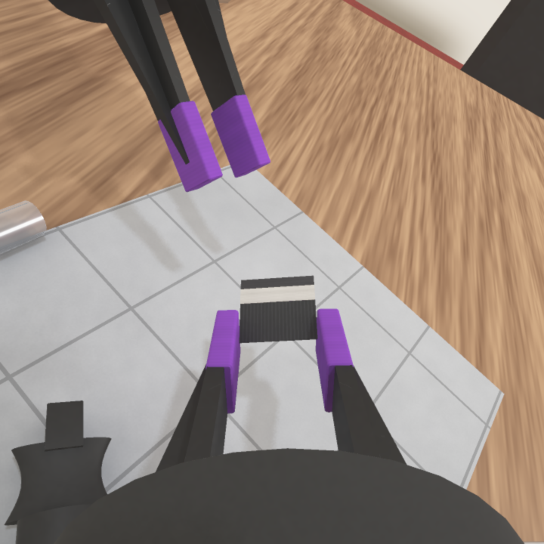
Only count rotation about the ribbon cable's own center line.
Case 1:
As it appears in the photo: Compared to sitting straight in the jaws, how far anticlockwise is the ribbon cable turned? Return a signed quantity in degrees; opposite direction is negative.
6
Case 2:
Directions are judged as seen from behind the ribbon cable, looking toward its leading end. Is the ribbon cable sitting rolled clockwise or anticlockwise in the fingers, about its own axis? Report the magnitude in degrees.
6° anticlockwise
